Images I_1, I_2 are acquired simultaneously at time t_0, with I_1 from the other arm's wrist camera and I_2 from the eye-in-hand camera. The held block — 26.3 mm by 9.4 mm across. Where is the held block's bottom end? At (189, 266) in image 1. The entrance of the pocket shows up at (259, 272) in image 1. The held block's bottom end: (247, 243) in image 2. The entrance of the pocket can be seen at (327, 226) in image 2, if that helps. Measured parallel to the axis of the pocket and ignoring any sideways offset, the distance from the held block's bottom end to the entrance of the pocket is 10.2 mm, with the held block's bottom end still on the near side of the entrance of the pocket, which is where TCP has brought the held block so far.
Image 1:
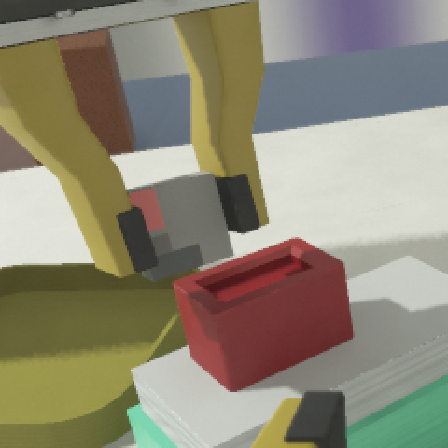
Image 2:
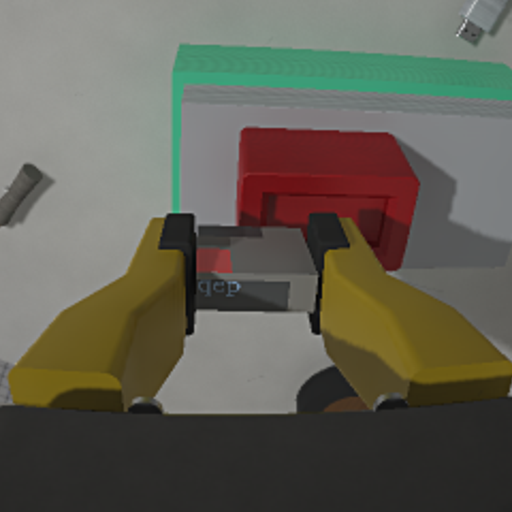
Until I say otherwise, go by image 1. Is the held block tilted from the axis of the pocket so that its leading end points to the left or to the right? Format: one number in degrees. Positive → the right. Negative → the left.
2.6
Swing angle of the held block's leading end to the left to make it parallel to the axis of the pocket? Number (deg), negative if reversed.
2.6
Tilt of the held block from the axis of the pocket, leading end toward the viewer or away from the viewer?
toward
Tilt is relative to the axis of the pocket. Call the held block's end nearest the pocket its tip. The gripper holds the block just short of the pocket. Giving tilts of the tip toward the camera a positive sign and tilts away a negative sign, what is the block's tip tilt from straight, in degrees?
+11.3°
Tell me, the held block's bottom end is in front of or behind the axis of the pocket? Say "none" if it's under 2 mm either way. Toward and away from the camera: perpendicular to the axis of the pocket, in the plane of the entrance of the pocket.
in front
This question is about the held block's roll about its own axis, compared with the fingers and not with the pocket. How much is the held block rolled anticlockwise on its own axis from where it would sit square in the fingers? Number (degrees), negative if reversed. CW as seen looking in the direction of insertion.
-3.1
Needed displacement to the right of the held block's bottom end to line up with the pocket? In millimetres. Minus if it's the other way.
20.8
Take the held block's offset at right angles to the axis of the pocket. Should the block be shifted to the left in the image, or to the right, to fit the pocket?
It should be shifted to the right.
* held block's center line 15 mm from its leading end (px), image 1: (176, 219)
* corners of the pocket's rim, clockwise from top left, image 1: (201, 281), (290, 248), (315, 263), (225, 298)
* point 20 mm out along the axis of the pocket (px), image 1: (249, 216)
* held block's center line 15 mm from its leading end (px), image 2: (252, 269)
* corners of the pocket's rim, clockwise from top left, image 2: (269, 198), (390, 202), (380, 251), (264, 249)
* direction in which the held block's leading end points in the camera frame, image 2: [-0.04, -0.26, 0.97]
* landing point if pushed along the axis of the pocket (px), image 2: (246, 221)
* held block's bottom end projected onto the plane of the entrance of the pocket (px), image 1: (196, 294)
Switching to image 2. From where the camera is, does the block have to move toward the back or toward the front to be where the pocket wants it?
back
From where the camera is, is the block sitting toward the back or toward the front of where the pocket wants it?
front
